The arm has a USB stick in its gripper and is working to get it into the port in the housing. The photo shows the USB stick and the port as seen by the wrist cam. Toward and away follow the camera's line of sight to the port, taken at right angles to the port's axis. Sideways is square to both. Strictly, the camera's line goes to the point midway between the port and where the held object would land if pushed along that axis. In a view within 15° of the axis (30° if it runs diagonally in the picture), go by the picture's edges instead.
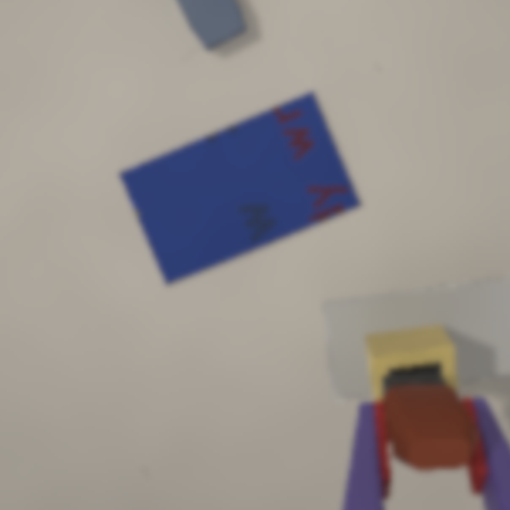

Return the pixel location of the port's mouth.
[415, 375]
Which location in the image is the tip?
[411, 384]
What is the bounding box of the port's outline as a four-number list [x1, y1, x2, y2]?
[387, 361, 442, 388]
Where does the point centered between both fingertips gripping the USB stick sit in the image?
[421, 410]
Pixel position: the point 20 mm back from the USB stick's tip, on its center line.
[425, 418]
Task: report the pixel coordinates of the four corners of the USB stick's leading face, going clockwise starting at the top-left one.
[382, 374], [441, 372], [440, 393], [381, 395]
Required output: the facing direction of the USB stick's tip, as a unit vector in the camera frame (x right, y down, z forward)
[0.01, 0.06, 1.00]
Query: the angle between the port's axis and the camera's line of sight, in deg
19
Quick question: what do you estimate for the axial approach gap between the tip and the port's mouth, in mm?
21.2
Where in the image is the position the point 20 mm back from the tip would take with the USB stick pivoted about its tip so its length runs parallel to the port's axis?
[425, 418]
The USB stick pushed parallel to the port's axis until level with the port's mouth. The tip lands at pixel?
[400, 355]
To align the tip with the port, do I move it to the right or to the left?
Right
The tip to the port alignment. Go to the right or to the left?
Right
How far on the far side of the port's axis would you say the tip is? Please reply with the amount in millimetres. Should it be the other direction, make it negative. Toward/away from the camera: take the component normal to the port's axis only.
-5.9
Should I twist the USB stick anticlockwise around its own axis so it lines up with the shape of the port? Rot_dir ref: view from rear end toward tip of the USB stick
Yes
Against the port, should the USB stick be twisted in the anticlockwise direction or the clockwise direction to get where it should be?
anticlockwise
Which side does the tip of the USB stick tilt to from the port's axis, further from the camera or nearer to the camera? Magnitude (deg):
0 deg
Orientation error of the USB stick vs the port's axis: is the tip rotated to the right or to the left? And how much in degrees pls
0 deg
